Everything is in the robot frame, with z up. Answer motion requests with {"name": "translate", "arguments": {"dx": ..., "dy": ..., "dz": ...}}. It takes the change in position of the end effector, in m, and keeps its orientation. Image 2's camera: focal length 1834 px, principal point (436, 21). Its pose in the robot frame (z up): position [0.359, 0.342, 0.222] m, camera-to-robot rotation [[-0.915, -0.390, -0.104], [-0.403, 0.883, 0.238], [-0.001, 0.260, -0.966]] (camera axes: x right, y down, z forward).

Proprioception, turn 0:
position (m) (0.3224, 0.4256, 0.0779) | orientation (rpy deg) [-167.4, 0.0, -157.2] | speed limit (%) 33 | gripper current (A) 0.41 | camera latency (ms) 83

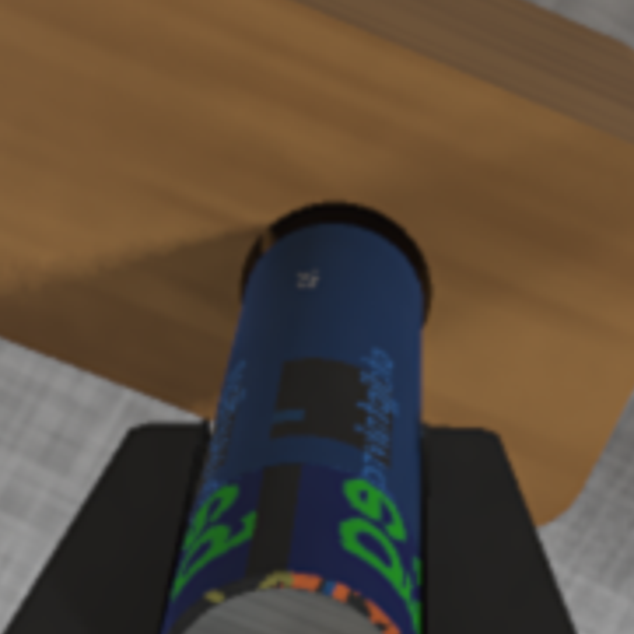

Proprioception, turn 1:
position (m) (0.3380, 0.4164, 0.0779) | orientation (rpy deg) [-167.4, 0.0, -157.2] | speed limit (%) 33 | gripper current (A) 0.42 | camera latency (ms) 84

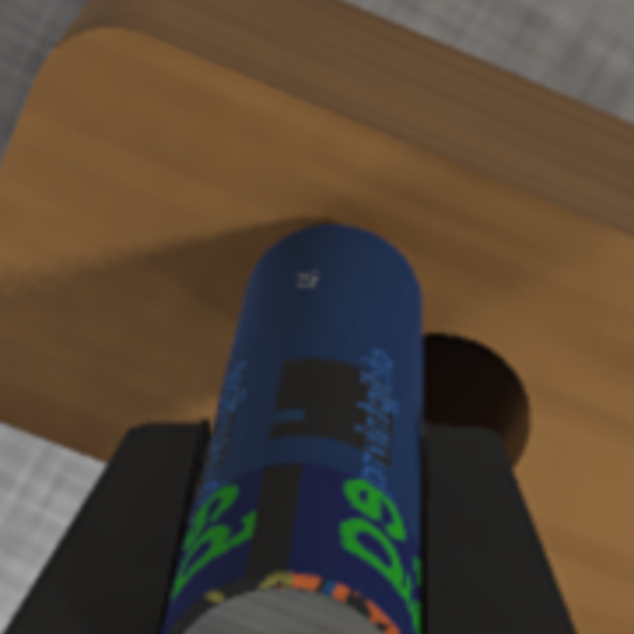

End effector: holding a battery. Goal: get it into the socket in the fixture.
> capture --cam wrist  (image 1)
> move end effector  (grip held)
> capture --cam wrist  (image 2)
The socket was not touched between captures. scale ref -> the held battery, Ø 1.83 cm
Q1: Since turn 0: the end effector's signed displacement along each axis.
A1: (0.0156, -0.0092, 0.0000)

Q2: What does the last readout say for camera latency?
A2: 84 ms

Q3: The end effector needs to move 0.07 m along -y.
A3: {"name": "translate", "arguments": {"dx": 0.0000, "dy": -0.0700, "dz": 0.0000}}
